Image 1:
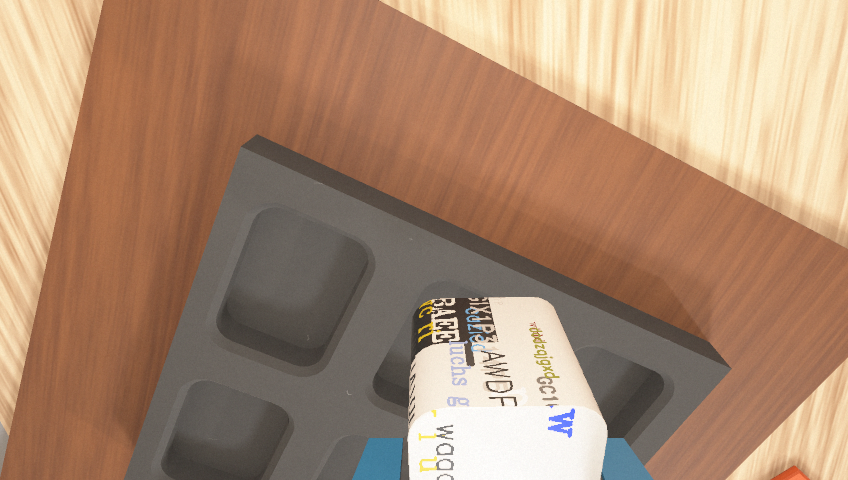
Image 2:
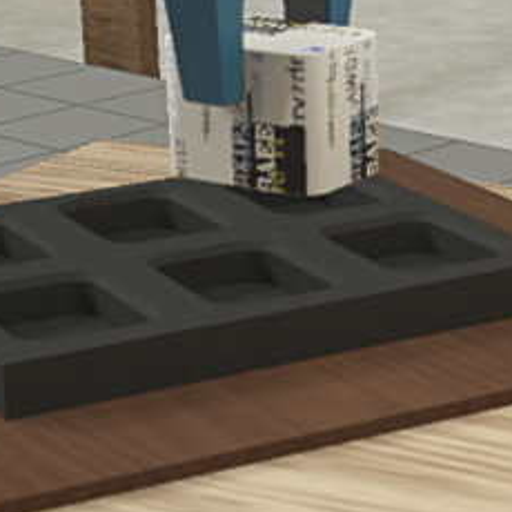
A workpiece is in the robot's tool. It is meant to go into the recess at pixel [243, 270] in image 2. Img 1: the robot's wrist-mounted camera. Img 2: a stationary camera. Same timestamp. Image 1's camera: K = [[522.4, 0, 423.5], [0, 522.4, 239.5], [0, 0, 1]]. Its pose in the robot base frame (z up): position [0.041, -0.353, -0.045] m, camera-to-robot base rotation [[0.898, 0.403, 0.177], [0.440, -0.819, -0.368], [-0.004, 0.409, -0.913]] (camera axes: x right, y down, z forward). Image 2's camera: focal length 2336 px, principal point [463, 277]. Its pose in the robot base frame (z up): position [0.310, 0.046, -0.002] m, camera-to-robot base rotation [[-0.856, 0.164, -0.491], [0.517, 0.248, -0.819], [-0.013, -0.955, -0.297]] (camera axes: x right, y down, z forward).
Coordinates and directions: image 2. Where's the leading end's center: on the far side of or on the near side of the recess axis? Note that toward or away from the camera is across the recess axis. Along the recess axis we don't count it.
near side
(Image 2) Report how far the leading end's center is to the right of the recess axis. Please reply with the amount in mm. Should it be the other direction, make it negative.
8
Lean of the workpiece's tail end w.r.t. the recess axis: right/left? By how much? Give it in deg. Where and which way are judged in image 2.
0.0°
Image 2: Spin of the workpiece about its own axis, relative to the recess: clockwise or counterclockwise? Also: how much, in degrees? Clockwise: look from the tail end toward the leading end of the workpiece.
counterclockwise, 27.2°
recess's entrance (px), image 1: [446, 361]
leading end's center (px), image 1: [482, 382]
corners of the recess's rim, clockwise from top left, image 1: [431, 277], [534, 322], [459, 433], [364, 396]
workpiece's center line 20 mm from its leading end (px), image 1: [494, 455]
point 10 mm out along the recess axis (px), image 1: [448, 385]
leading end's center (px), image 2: [275, 170]
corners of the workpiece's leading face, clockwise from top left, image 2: [161, 173], [240, 145], [388, 167], [313, 198]
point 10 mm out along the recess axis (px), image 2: [242, 229]
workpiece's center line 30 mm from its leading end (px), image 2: [270, 39]
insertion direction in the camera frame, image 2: [0.01, 0.95, 0.30]
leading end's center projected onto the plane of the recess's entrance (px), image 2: [279, 287]
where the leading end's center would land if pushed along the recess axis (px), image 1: [472, 313]
